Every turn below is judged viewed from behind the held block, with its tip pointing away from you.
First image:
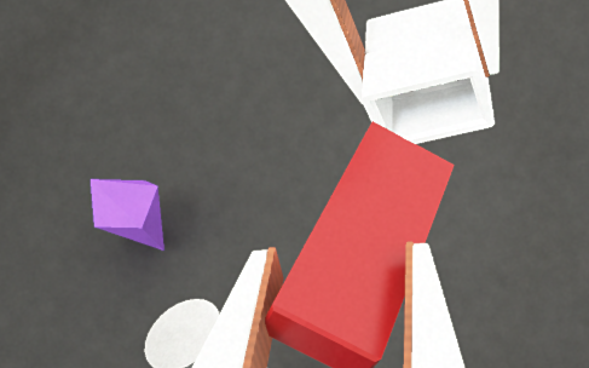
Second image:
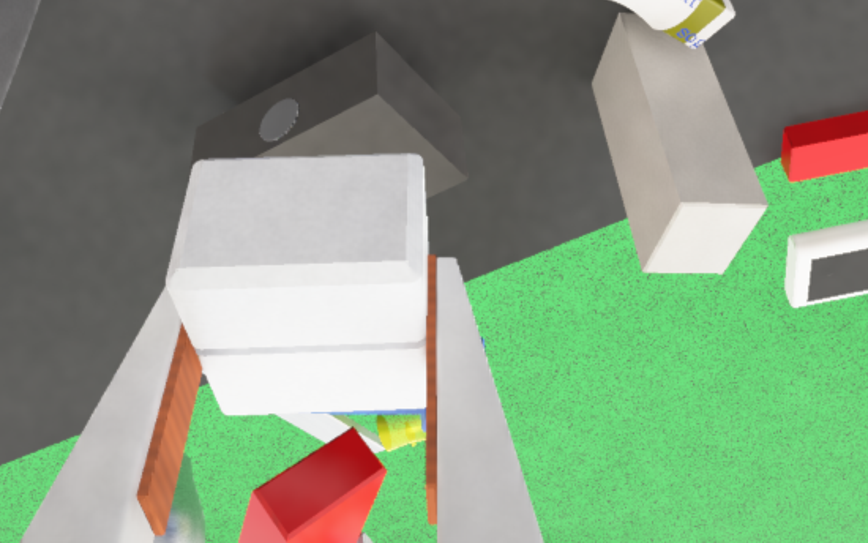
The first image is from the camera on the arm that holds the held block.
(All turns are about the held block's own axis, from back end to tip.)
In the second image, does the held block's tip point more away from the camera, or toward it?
Toward
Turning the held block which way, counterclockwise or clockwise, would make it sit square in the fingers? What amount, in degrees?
Counterclockwise, 27°
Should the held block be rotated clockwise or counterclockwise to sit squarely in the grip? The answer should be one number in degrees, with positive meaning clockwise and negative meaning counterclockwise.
-27
